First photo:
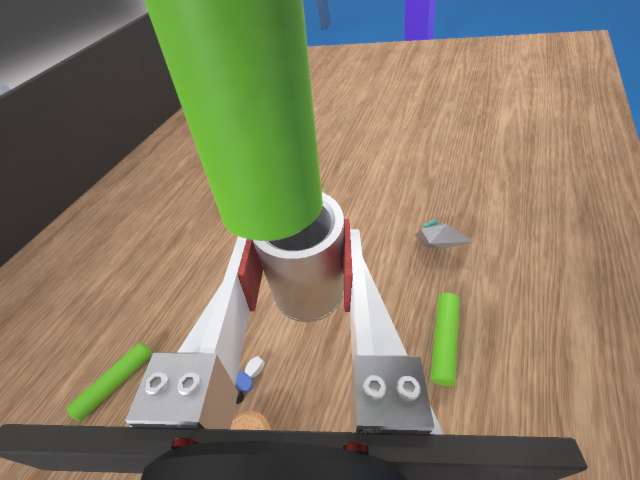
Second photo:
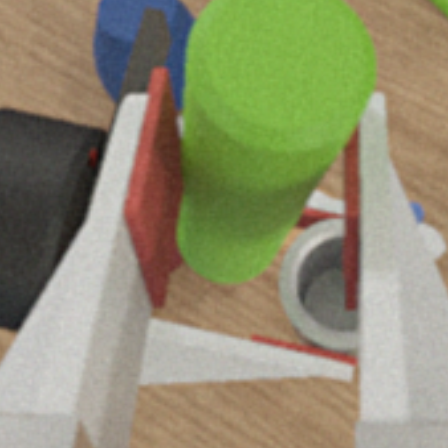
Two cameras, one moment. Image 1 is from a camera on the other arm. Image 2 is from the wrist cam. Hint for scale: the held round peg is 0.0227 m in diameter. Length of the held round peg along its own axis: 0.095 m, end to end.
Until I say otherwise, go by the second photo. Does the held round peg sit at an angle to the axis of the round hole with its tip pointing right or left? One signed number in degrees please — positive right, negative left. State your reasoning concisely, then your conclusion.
Tip at (228, 234)
50 mm back along its center line: (249, 169)
If it were straight, that would be at (190, 165)
The difference has a component of 58.2 px right
At about 5.97 px/mm, that's 58.2 / 5.97 = 9.7 mm
Its back end leans asin(9.7 / 50) = 11° that way, so its tip points left
Final answer: -11
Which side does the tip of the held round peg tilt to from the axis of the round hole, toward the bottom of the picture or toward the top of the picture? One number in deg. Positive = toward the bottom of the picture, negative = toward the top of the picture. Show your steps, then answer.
Tip at (228, 234)
50 mm back along its center line: (249, 169)
If it were straight, that would be at (190, 165)
The difference has a component of 2.7 px toward the bottom of the picture
At about 5.68 px/mm, that's 2.7 / 5.68 = 0.5 mm
Its back end leans asin(0.5 / 50) = 1° that way, so its tip points toward the top of the picture
Final answer: -1
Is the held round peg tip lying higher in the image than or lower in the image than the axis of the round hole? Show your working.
Tip at (228, 234), round hole at (345, 282)
Gap along the axis ≈ 31.0 mm
Pushed straight in, it lands at (243, 262)
Its miss has a component of 20.4 px toward the top of the picture
Scale that way ≈ 3.85 px/mm
Offset = 20.4 / 3.85 = 5.3 mm
Final answer: higher
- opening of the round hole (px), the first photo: (296, 220)
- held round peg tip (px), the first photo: (274, 214)
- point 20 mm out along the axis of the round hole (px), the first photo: (288, 176)
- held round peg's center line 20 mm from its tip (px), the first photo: (255, 129)
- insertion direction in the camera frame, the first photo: [0.06, 0.62, 0.78]
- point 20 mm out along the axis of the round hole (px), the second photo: (345, 266)
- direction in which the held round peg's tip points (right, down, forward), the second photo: [-0.13, 0.30, 0.94]
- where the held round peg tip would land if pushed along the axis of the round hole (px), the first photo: (291, 284)
